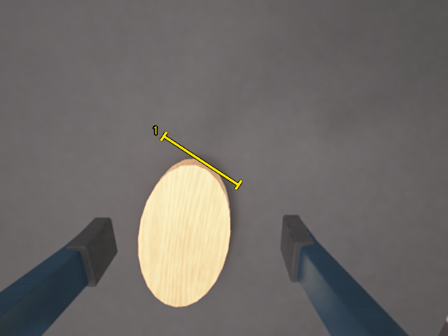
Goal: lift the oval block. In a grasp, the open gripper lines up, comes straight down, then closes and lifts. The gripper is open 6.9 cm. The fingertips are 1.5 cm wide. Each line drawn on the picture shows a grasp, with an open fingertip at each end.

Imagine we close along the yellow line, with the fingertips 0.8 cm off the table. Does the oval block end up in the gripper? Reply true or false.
false
